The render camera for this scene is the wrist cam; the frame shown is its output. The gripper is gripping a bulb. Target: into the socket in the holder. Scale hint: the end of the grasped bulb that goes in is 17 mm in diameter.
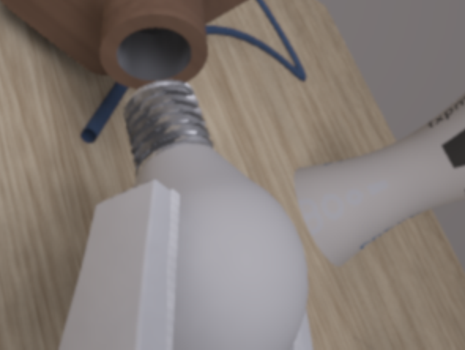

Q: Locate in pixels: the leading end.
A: [159, 102]

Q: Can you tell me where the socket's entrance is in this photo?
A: [154, 54]

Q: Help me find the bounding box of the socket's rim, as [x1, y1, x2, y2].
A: [116, 27, 191, 80]

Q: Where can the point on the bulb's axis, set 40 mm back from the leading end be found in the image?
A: [211, 287]

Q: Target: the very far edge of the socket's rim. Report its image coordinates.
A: [155, 80]

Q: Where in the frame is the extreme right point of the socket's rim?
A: [191, 53]

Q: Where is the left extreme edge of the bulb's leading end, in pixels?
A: [125, 110]

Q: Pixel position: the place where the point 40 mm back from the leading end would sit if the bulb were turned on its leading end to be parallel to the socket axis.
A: [163, 290]

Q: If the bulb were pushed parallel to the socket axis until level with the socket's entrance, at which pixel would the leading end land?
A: [158, 54]

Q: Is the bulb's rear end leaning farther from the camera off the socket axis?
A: yes

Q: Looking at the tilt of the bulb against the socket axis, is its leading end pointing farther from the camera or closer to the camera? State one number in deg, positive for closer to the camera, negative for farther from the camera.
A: 3

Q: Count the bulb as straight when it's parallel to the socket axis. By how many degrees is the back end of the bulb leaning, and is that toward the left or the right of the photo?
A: 12°, toward the right.

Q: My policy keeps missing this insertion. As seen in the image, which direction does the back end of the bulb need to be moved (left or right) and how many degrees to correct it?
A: Left, 12 degrees

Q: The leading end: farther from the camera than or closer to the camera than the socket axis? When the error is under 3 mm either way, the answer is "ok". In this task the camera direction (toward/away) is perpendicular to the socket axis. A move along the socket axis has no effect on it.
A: ok
